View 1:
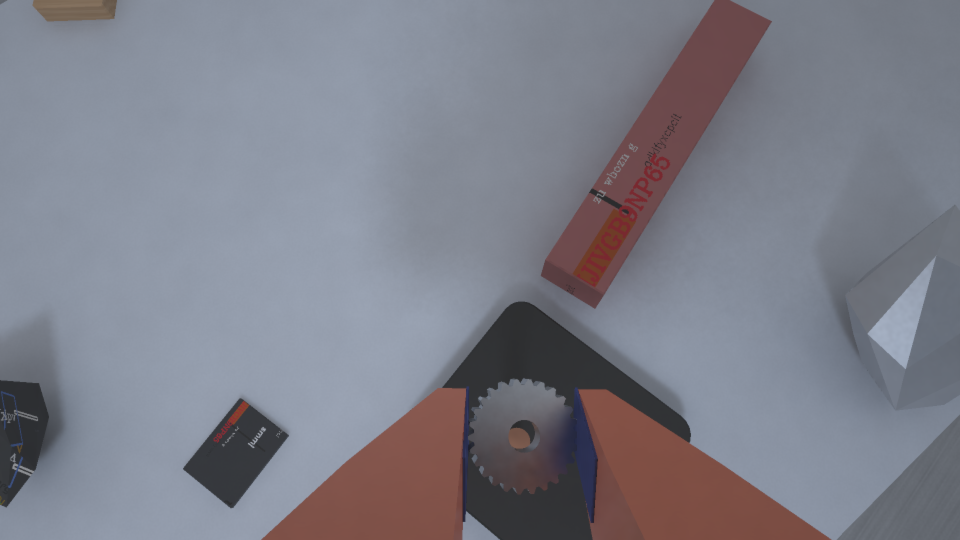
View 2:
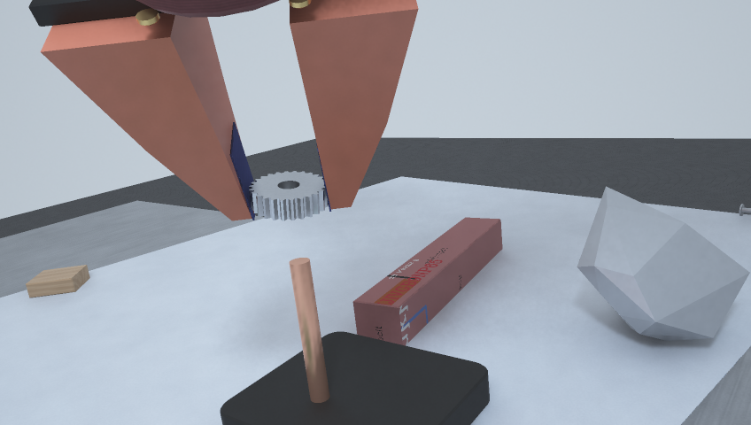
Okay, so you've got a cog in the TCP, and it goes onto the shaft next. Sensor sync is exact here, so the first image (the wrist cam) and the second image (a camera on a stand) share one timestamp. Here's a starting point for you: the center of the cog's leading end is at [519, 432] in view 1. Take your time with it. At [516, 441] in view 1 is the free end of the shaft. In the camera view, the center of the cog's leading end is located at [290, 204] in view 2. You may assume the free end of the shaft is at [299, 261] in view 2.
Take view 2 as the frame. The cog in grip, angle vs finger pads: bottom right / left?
Left
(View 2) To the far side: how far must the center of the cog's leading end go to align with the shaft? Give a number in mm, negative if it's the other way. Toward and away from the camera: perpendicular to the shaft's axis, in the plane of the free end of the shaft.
-1
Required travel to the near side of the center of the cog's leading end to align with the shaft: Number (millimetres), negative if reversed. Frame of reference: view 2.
1
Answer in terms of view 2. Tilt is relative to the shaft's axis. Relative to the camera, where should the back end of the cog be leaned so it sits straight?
Away from the camera
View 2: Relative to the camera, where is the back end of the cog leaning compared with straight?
Toward the camera
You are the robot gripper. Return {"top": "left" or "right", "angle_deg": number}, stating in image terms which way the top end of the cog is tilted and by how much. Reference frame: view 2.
{"top": "right", "angle_deg": 4}
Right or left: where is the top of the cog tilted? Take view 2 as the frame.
right
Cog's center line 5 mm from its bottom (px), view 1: [522, 435]
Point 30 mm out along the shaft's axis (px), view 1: [523, 433]
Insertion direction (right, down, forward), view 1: [0.00, 0.30, 0.95]
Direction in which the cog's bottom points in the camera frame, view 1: [-0.09, 0.13, 0.99]
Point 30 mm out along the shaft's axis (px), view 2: [286, 179]
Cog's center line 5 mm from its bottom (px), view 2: [289, 191]
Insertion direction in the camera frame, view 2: [0.11, 0.96, 0.26]
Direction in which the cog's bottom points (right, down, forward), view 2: [0.00, 0.91, 0.42]
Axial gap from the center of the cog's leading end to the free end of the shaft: 21 mm
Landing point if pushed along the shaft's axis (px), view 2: [298, 260]
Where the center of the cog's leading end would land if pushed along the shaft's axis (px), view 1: [515, 438]
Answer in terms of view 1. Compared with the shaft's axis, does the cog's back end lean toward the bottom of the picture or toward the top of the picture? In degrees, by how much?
Down, 10 degrees
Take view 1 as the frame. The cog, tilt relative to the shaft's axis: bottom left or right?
Left
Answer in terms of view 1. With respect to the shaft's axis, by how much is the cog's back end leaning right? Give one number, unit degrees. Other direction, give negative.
6
